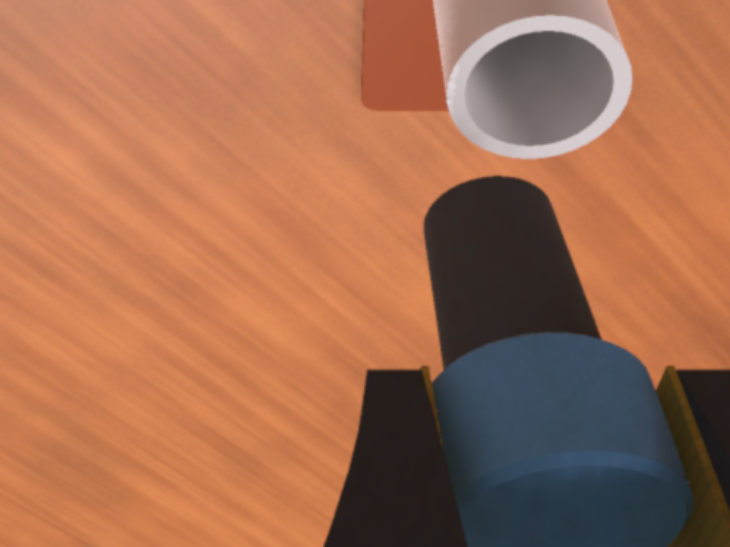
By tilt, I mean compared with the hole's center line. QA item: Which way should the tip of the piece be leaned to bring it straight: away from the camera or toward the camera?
The tip should be leaned 3° away from the camera.

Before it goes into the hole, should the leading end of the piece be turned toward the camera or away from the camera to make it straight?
away

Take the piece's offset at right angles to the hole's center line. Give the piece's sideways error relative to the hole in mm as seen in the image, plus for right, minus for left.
-10.0 mm

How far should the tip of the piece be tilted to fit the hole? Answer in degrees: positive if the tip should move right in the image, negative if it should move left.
+4°

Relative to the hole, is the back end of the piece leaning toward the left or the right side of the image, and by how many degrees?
Toward the right side, 4 degrees

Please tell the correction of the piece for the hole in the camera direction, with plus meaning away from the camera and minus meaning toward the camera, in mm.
-10.7 mm

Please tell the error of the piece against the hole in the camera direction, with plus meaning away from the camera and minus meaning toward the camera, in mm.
+10.7 mm
